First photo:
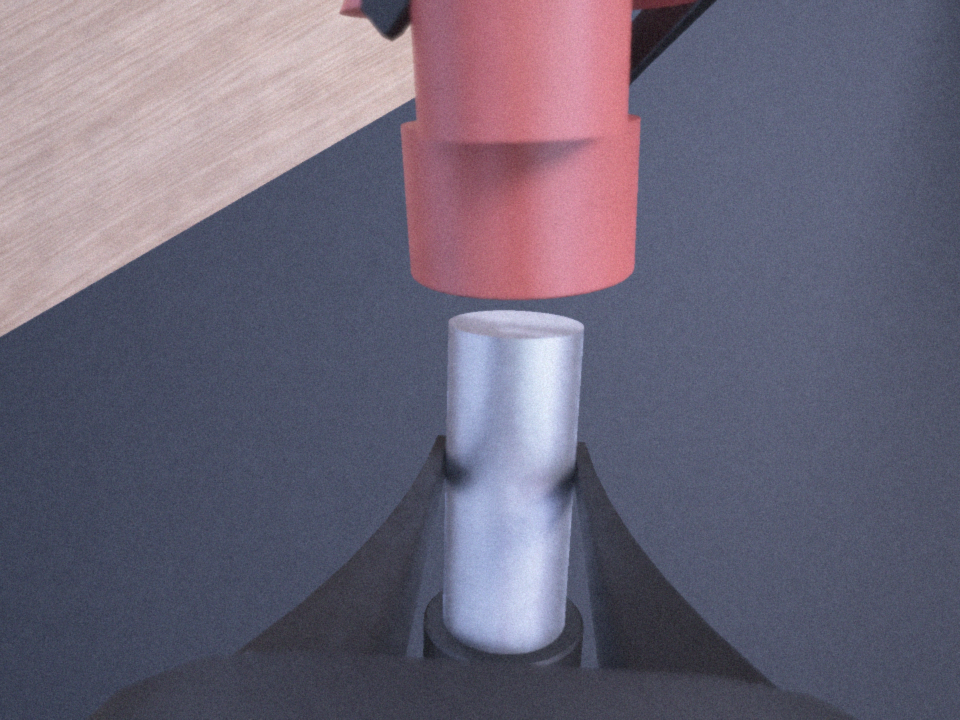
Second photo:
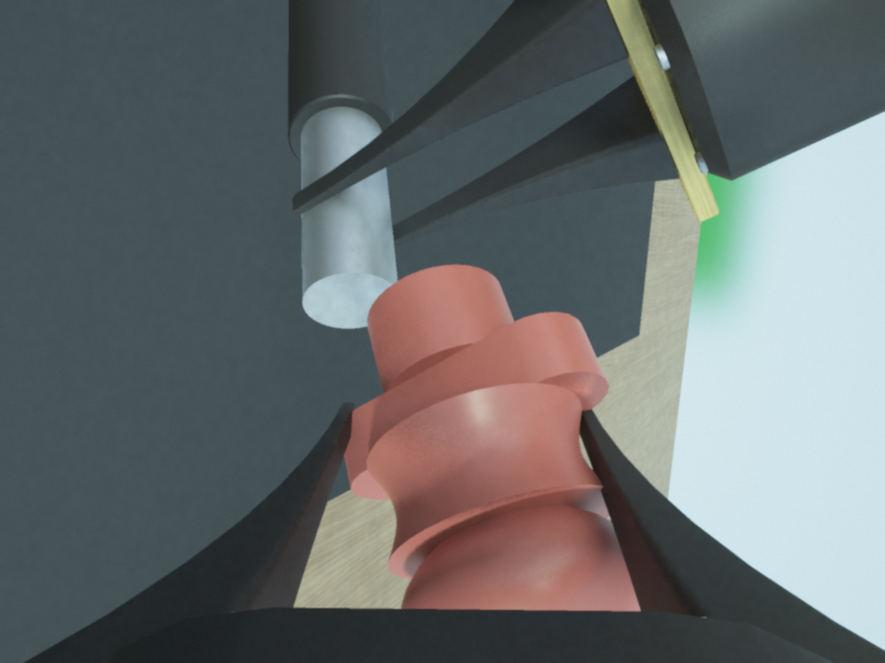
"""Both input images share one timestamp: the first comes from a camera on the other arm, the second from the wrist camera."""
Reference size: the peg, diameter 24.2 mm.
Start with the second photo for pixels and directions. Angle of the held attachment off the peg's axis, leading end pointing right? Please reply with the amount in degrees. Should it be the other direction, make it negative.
-8
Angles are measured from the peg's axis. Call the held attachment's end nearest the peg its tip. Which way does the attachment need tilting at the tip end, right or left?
Right
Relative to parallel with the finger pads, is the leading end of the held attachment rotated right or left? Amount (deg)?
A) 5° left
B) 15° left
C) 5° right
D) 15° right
B
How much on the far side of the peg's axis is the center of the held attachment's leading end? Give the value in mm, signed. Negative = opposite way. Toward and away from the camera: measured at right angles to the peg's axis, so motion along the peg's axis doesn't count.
-12.5
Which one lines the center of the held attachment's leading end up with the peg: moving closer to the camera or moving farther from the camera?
farther
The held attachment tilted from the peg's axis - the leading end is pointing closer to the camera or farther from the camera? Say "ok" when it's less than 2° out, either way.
ok
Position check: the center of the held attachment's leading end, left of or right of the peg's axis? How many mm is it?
right, 19.8 mm
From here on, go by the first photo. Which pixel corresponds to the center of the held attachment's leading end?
[521, 268]
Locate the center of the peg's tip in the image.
[516, 323]
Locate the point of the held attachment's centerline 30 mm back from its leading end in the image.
[518, 42]
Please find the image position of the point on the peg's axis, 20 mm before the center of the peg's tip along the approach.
[521, 209]
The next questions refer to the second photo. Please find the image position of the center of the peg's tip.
[351, 302]
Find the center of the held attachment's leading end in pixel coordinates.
[435, 309]
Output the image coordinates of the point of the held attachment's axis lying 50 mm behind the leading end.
[499, 517]
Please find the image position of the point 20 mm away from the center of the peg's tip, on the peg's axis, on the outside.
[355, 370]
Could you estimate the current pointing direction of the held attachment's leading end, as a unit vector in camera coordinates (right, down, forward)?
[-0.25, -0.81, 0.53]
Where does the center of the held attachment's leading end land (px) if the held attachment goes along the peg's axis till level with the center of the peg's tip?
[429, 264]
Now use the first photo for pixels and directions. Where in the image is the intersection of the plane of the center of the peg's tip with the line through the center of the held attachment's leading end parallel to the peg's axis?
[517, 355]
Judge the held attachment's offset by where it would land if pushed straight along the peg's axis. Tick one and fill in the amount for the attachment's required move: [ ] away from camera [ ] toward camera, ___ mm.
Away from camera, 23.4 mm
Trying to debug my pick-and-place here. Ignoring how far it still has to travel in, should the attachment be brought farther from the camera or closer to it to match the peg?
Farther
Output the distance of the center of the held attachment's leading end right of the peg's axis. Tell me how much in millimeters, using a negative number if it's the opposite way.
0.5
